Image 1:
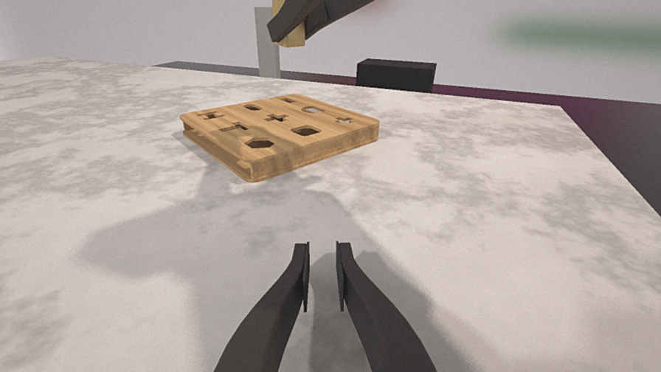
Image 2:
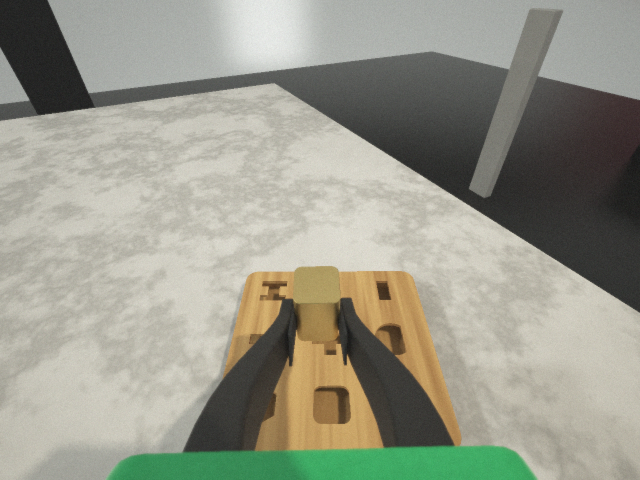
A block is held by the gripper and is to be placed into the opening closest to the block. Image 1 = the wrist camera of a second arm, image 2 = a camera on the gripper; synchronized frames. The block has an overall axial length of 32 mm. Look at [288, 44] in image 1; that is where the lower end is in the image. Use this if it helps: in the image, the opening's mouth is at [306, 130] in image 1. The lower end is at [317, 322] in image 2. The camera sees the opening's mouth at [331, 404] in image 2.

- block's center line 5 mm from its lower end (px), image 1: [288, 37]
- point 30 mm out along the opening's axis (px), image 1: [305, 94]
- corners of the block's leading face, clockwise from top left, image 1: [270, 42], [291, 41], [306, 46], [285, 47]
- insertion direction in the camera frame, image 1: [-0.02, 0.88, 0.48]
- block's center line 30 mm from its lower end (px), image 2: [316, 286]
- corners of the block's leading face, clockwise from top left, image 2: [298, 306], [336, 305], [338, 340], [297, 341]
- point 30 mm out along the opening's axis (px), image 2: [332, 379]
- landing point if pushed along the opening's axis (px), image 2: [318, 387]
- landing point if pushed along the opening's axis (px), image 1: [291, 129]
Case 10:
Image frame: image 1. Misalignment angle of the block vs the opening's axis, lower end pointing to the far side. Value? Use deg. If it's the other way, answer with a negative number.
5
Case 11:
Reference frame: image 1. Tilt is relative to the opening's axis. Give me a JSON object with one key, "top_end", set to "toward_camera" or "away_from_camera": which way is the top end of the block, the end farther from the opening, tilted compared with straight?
{"top_end": "toward_camera"}
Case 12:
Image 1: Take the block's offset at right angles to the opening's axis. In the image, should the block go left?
No
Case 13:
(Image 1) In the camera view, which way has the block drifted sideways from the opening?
To the left
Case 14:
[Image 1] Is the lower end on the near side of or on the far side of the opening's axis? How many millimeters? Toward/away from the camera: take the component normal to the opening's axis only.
far side, 3.2 mm
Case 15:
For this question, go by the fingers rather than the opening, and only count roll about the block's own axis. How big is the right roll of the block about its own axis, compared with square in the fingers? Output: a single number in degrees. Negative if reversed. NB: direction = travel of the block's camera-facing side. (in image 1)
0
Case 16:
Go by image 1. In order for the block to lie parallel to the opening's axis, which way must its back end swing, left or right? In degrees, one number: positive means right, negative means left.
-3
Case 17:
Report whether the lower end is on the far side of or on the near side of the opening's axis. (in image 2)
far side
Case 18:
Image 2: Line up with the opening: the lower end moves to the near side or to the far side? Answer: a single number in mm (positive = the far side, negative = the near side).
-9.6
